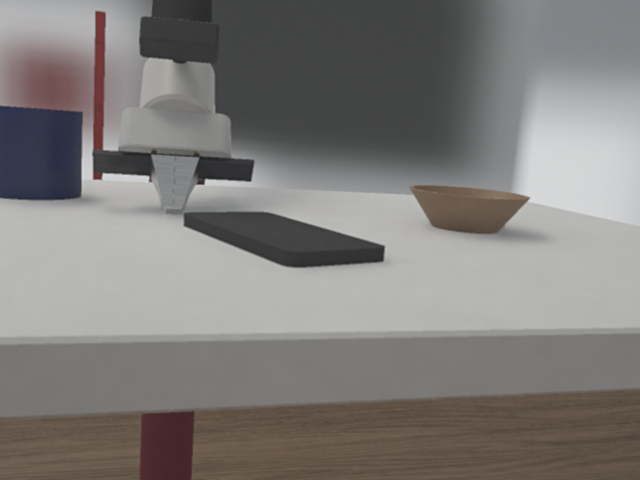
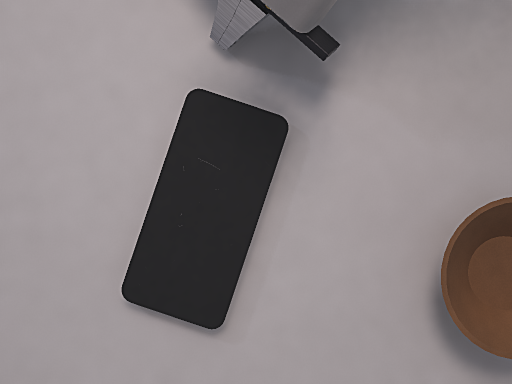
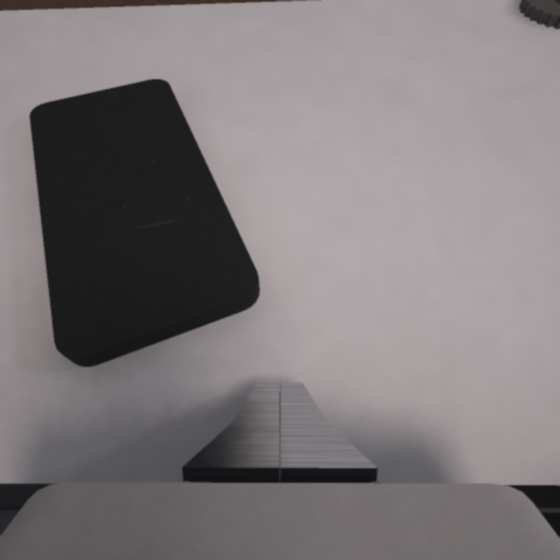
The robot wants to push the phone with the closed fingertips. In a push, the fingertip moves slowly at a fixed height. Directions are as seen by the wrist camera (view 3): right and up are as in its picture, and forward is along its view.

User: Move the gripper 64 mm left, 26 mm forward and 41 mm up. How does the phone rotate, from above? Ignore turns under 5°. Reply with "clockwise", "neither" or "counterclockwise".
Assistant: clockwise
